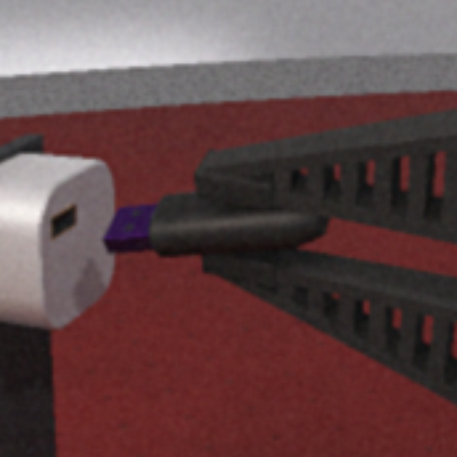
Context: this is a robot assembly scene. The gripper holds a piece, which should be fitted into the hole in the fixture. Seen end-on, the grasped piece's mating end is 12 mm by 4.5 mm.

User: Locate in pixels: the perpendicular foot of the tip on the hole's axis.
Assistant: (114, 227)
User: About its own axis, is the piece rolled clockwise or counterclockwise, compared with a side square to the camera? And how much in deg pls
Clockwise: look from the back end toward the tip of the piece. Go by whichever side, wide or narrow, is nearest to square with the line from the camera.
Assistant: counterclockwise, 34.9 degrees
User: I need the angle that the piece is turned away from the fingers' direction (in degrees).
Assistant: 15.1 degrees
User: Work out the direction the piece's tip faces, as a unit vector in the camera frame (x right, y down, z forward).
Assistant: [-0.89, 0.04, 0.45]
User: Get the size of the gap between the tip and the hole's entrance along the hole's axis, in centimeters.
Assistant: 1.27 cm
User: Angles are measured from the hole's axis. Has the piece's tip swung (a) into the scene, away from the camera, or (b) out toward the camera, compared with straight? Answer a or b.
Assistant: a
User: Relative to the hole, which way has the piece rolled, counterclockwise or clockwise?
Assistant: counterclockwise
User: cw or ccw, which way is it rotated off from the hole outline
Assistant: ccw
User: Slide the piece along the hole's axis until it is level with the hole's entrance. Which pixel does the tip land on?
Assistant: (62, 224)
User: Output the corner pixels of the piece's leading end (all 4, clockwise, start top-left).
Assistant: (118, 206), (124, 222), (107, 255), (101, 239)
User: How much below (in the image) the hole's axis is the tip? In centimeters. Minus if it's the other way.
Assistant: +0.07
